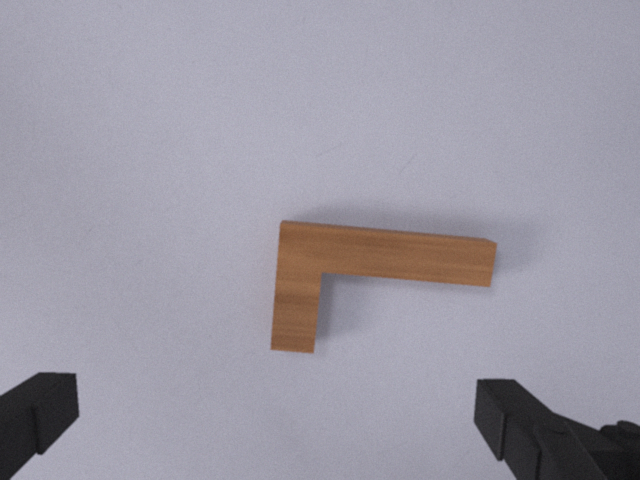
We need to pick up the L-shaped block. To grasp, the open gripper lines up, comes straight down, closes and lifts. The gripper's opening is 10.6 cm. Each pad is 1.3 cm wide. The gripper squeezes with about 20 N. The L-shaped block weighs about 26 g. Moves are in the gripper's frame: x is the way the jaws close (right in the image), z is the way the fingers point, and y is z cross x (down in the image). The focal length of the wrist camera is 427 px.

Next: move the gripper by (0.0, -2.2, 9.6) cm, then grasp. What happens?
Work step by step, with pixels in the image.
Open fingertips: (187, 248) and (406, 252)
Their height above the table: 0.8 cm
Way in: a finger hits the L-shaped block at (410, 242).
Answer: A finger hits the L-shaped block on the way in.
